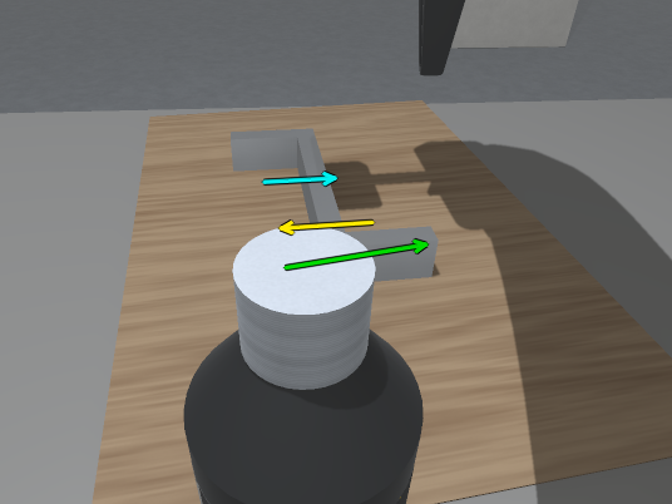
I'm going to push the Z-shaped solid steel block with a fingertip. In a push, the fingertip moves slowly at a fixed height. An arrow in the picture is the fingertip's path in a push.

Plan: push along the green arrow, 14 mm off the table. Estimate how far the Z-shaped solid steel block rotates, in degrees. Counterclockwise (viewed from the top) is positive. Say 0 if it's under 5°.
30
